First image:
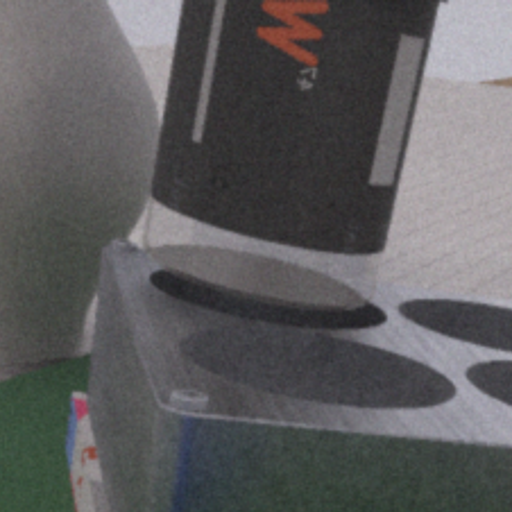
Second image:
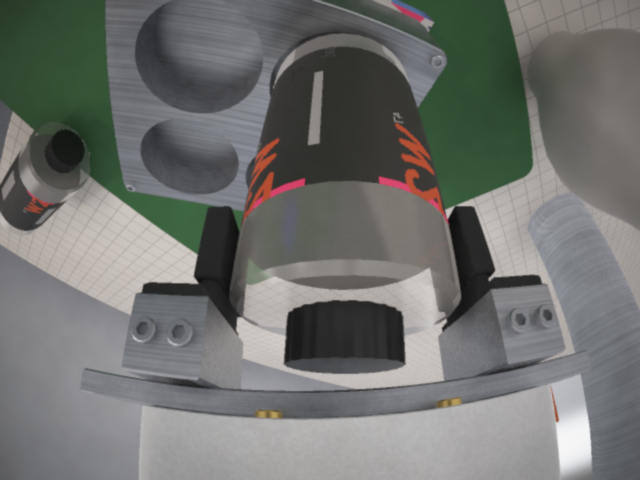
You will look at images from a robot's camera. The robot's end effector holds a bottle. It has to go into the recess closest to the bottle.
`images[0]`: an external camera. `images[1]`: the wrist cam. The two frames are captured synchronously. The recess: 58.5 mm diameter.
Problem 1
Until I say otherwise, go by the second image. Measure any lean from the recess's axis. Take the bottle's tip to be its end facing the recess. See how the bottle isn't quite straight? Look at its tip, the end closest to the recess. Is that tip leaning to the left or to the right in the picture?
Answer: Right
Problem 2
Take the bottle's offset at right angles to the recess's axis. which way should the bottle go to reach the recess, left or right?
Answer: left
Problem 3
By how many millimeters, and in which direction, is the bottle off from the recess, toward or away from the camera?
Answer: 2.2 mm toward the camera
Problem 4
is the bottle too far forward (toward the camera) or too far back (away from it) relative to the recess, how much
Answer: too far forward, 2.2 mm
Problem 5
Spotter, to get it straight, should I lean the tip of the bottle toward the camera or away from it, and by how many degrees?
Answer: Away from the camera, 2°
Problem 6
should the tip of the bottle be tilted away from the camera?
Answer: yes
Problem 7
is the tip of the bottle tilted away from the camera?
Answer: no
